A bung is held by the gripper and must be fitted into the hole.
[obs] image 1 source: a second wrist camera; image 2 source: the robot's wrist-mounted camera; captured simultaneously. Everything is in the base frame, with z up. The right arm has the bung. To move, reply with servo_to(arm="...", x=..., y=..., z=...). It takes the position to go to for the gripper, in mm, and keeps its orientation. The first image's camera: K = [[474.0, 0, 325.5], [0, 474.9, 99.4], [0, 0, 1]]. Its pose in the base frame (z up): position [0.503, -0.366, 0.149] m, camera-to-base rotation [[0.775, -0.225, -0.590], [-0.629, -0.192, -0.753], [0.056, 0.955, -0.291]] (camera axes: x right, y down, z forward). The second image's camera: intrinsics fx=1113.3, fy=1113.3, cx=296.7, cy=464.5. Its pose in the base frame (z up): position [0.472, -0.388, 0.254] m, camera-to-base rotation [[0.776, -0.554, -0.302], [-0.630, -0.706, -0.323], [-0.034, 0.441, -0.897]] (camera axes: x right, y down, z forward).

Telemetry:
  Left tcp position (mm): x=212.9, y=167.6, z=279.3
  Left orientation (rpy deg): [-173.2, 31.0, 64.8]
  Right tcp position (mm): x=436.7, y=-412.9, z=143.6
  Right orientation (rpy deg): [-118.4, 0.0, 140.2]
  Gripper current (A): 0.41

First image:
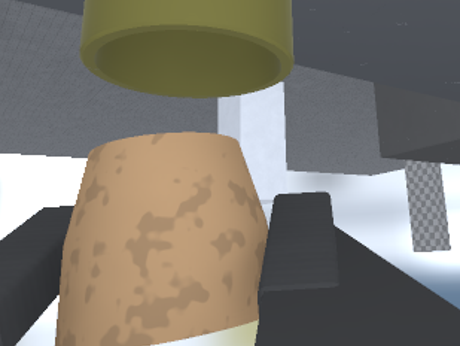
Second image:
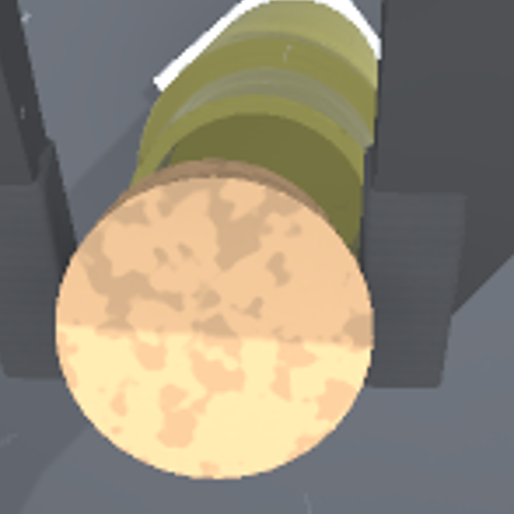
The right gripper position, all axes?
x=436.7, y=-412.9, z=143.6
